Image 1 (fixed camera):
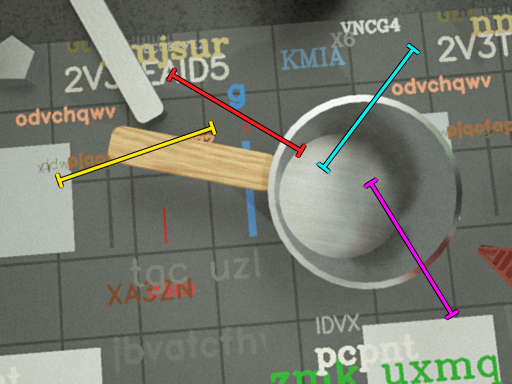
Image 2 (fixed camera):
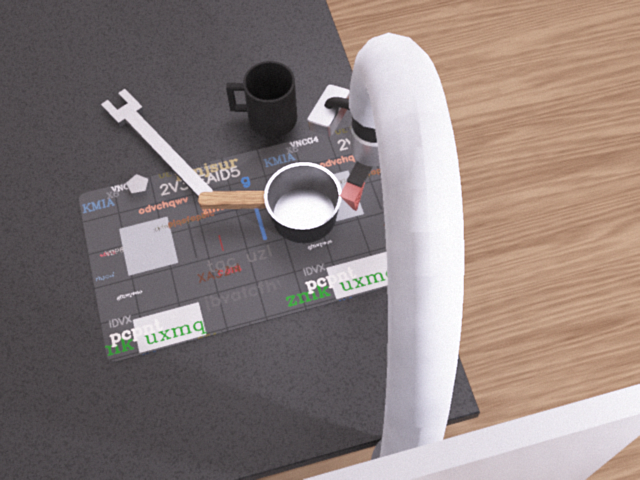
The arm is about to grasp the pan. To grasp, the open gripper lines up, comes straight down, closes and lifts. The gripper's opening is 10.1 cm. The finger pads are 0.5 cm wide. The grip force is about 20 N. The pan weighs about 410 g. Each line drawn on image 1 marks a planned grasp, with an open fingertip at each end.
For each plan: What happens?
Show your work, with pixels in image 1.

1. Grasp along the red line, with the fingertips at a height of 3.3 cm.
Open fingertips: [171, 74] and [300, 150]
Way in: clear.
The fingers overlap it by 2.5 cm from their tips.
Width at the pads: 0.6 cm
Once gripped, the pads press on it about 5° from head-on.
Weight: about 410 g
Center of mass: [338, 191], 4.7 cm horizontally from the middle of where it's gripped
The pads can hold that.
Answer: It's held firmly, and lifts cleanly.
